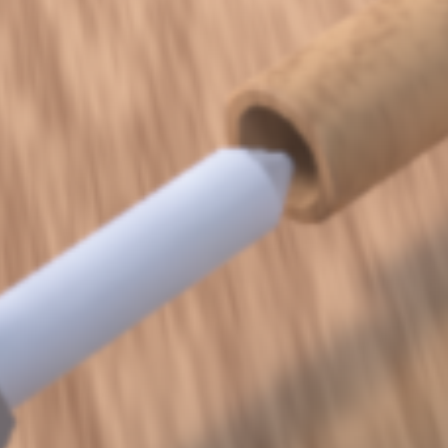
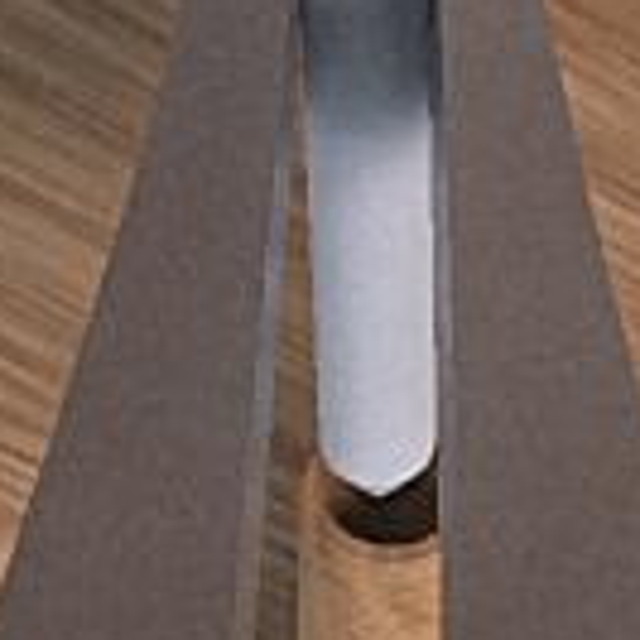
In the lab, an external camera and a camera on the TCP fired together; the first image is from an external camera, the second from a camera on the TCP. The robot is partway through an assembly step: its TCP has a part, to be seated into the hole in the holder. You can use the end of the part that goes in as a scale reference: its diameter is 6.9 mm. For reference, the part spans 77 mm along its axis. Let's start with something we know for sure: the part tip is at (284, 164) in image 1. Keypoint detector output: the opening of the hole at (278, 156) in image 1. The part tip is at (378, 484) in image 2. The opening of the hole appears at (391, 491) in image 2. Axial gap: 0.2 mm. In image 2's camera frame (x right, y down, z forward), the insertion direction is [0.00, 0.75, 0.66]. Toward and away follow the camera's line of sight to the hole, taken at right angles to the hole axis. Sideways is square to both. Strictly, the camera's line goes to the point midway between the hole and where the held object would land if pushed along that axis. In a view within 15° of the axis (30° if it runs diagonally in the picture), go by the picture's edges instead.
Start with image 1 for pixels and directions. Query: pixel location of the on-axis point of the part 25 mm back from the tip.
(35, 334)
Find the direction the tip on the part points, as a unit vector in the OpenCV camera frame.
[0.63, -0.42, 0.65]
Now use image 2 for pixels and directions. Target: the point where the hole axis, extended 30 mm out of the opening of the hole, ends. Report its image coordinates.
(398, 136)
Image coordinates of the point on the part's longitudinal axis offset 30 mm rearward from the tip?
(369, 131)
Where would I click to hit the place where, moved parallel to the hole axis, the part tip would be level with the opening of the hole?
(378, 486)
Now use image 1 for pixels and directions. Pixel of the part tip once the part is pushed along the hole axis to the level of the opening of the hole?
(286, 163)
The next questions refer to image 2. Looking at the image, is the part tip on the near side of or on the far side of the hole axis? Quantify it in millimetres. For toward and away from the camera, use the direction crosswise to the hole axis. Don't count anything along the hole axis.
Far side, 0.4 mm
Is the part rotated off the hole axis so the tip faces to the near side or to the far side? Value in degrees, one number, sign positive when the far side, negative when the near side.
0.4
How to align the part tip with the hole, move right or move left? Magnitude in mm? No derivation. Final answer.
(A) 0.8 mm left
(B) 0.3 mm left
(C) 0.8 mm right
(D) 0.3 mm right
C
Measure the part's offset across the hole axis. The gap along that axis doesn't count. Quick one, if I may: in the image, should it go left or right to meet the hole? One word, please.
right
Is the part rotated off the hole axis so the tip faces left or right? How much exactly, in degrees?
Right, 1.5°
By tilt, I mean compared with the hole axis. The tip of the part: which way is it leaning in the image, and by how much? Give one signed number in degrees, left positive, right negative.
-1.5°
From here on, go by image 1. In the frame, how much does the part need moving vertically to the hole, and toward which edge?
0.7 mm, toward the top edge
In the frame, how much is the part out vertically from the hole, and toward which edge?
0.7 mm, toward the bottom edge
